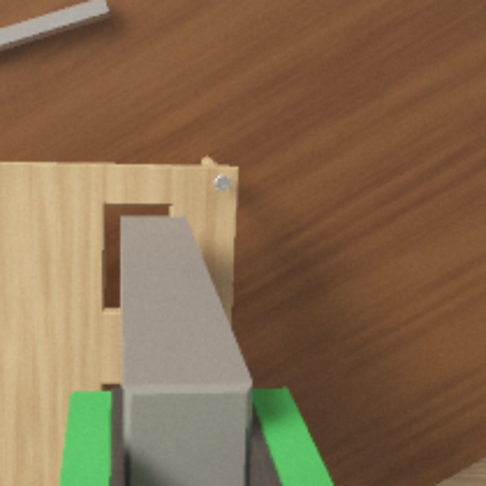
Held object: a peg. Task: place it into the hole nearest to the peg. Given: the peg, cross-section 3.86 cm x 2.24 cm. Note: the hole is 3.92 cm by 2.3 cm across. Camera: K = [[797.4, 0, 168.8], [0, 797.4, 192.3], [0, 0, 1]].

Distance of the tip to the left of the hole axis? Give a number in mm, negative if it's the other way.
-5.0
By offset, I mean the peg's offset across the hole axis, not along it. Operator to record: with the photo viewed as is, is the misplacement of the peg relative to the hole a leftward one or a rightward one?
Rightward
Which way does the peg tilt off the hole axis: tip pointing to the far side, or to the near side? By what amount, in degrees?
0 degrees
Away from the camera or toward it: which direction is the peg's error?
Away from the camera.
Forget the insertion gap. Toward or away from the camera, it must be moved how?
Toward the camera
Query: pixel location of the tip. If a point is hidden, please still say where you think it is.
[152, 270]
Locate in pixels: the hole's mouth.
[137, 259]
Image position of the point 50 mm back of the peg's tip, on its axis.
[160, 319]
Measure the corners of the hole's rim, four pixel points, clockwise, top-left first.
[105, 205], [170, 206], [167, 312], [104, 311]
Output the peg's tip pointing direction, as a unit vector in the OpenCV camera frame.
[-0.06, -0.18, 0.98]
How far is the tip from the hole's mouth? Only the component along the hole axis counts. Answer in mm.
Can't tell exactly at this size: roughly 0 to 26 mm. A closer look would help.
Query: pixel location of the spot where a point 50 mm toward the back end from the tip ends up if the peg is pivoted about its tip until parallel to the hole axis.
[160, 319]
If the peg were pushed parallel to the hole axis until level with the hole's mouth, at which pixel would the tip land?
[151, 262]
